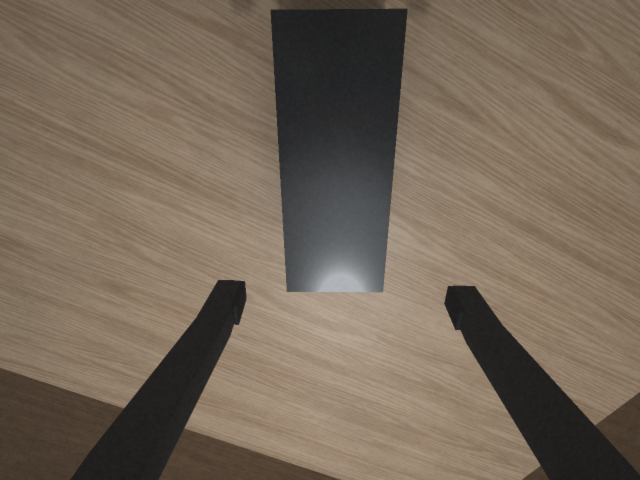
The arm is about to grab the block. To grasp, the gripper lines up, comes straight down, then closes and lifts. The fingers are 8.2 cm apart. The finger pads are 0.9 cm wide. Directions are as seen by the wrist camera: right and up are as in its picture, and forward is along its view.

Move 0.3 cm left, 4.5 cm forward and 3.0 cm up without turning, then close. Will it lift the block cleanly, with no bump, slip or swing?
No.

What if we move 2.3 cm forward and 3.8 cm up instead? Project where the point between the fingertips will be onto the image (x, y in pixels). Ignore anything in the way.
[342, 205]

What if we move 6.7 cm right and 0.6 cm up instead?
[509, 276]

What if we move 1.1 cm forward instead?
[344, 288]

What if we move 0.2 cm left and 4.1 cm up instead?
[339, 191]
